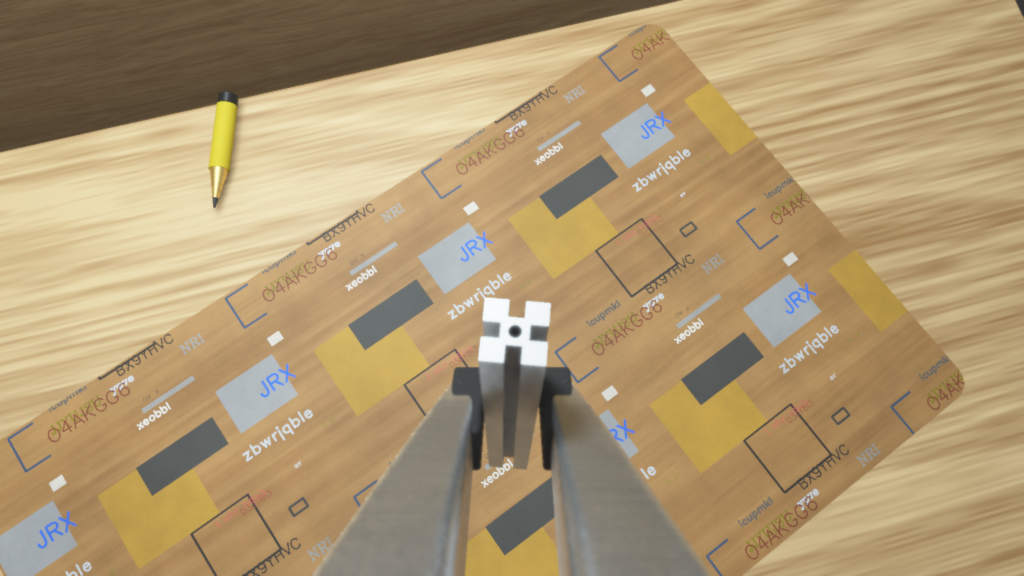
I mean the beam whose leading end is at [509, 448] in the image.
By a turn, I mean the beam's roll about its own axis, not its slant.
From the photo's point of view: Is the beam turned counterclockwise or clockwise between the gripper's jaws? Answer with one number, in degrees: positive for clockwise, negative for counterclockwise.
5
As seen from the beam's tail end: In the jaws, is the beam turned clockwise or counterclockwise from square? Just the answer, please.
clockwise
